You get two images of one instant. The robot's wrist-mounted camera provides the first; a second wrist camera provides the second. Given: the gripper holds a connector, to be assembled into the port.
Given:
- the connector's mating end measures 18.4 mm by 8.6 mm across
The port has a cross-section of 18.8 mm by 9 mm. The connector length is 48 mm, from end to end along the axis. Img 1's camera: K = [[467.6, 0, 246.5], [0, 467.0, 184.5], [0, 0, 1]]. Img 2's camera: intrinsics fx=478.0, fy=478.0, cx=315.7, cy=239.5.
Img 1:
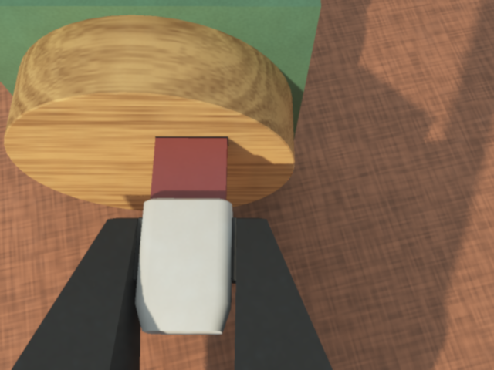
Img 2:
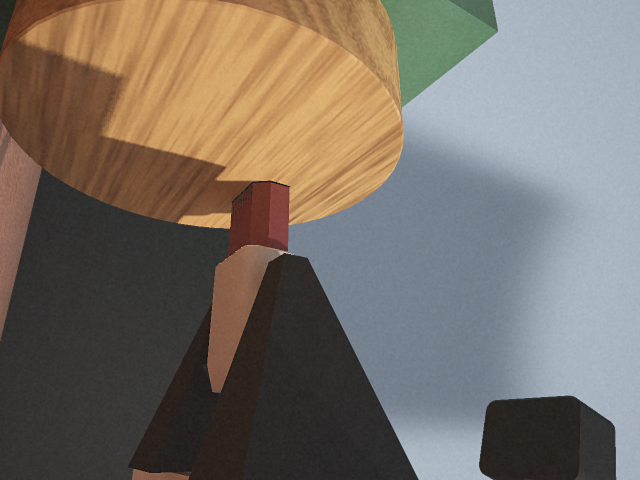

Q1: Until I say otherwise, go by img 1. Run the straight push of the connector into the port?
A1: Yes. It's lined up and straight, so push it straight in.

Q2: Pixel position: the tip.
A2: [192, 144]

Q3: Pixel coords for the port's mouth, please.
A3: [193, 144]

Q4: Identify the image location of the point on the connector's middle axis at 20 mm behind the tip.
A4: [189, 216]

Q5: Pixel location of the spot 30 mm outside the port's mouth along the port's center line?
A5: [187, 255]

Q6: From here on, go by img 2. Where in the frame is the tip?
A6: [257, 197]

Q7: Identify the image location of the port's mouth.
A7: [257, 196]

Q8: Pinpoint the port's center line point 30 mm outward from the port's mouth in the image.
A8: [251, 310]

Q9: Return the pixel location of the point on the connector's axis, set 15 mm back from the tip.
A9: [254, 251]

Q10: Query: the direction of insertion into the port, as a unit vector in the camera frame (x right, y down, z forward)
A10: [0.00, -0.93, 0.37]

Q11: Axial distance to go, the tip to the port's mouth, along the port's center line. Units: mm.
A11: 0 mm

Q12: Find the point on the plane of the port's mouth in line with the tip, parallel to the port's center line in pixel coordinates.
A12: [257, 196]

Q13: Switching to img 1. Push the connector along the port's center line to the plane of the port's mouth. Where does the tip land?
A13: [192, 144]

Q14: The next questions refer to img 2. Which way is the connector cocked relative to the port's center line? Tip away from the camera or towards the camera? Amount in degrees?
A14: 0 degrees
